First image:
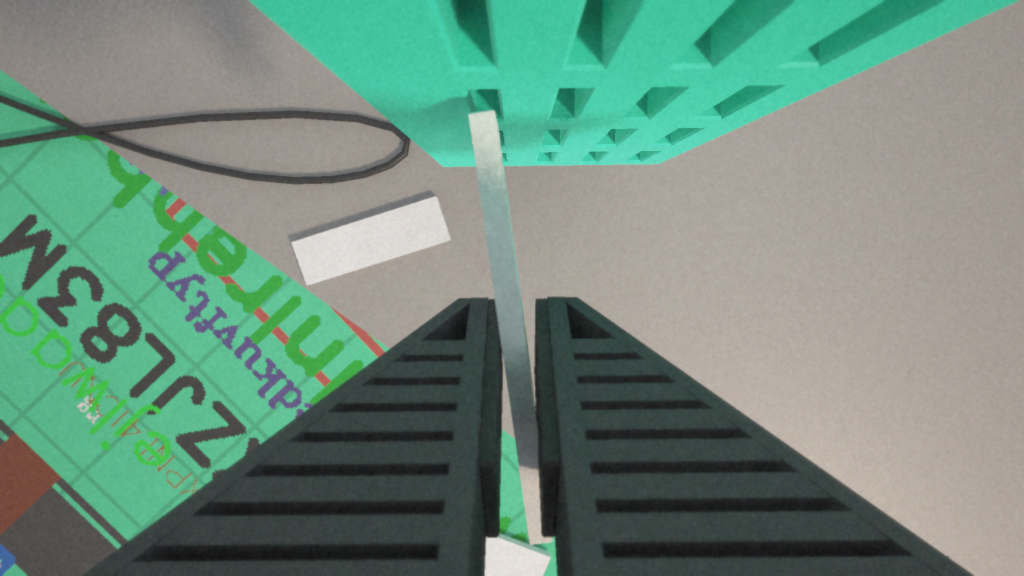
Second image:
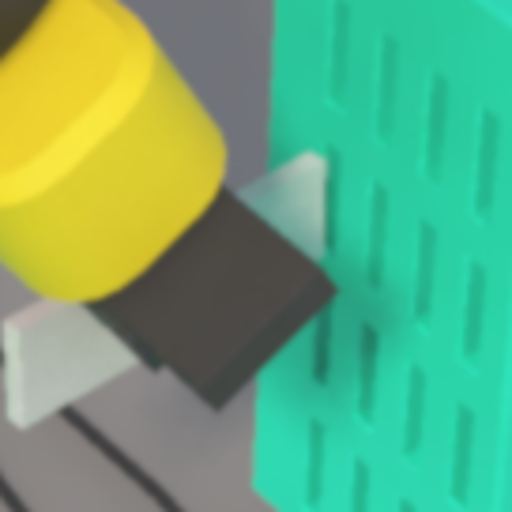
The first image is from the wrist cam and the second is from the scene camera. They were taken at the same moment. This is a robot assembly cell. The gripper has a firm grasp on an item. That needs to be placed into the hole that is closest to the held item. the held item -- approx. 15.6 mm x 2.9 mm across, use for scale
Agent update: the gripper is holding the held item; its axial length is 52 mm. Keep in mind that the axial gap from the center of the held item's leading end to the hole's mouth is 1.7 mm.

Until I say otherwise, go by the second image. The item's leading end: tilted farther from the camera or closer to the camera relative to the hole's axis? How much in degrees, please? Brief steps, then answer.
If it were straight, the item would be seen about 60° from end-on
It's seen about 56° from end-on
Its rear end leans 60 - 56 = 4° closer to the camera, so its leading end points farther from the camera
Answer: 4° farther
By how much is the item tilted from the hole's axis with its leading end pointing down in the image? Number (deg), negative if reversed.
-7
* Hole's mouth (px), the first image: (485, 107)
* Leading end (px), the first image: (485, 122)
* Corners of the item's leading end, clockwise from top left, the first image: (468, 112), (494, 108), (498, 129), (478, 132)
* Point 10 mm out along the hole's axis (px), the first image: (487, 189)
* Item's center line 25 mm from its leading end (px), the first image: (512, 317)
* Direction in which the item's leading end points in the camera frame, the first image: [-0.13, -0.98, -0.15]
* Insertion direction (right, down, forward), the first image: [-0.01, -0.99, -0.11]
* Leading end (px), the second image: (318, 203)
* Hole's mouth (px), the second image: (328, 199)
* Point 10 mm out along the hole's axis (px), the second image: (267, 223)
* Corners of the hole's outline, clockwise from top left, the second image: (323, 142), (339, 155), (333, 254), (318, 242)
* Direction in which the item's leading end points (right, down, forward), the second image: [0.72, -0.37, 0.58]
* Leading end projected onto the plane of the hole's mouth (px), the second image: (328, 199)
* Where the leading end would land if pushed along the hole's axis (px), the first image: (485, 108)
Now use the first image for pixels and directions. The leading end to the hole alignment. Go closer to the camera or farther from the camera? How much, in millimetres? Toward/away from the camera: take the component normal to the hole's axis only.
0.0 mm
